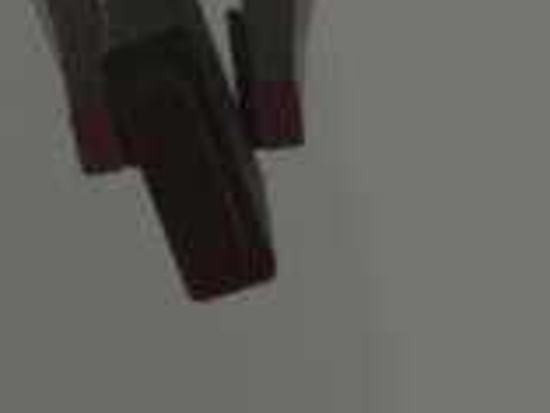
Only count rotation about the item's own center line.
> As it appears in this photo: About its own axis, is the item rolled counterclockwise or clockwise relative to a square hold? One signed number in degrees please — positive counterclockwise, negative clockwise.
10.6
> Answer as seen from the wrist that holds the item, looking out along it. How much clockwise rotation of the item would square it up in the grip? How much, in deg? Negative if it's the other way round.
-10.6
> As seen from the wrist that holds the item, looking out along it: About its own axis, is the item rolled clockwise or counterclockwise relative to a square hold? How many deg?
Clockwise, 10.6 deg
